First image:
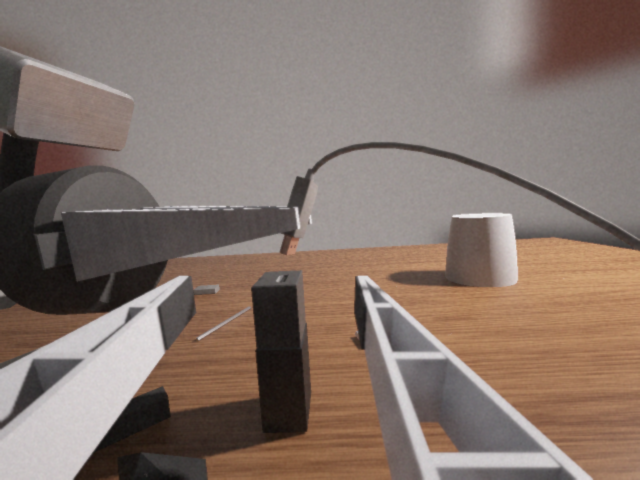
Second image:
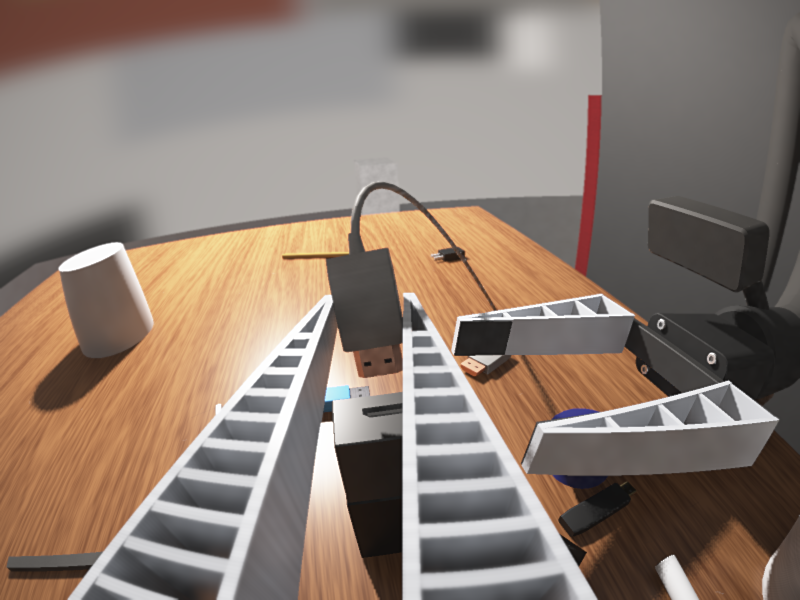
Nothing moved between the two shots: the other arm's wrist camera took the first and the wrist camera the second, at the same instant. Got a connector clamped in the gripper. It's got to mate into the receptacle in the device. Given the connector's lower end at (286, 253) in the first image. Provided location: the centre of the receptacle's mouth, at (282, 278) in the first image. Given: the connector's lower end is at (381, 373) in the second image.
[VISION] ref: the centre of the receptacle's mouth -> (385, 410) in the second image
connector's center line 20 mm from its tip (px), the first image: (298, 214)
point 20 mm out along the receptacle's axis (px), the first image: (279, 238)
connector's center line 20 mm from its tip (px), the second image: (368, 308)
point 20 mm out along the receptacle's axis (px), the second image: (380, 358)
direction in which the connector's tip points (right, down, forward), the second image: [0.18, 0.97, 0.13]
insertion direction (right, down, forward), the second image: [0.04, 0.89, 0.45]
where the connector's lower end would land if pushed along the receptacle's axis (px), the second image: (384, 404)
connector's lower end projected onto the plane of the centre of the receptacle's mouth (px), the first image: (288, 278)
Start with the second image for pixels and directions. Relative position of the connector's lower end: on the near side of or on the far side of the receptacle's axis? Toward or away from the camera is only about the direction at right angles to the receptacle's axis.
far side
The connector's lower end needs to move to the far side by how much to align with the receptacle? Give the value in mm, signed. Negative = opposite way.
-3
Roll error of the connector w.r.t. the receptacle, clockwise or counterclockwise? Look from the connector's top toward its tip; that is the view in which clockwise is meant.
clockwise
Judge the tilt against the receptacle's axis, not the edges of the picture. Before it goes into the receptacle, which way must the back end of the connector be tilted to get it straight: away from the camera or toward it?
The back end must be tilted 19.7° toward the camera.
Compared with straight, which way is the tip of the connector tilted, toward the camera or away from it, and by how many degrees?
Toward the camera, 19.7°
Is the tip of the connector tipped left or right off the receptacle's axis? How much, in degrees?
6.3° right
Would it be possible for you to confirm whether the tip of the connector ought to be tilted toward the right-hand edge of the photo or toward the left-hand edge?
It ought to be tilted toward the left-hand edge.
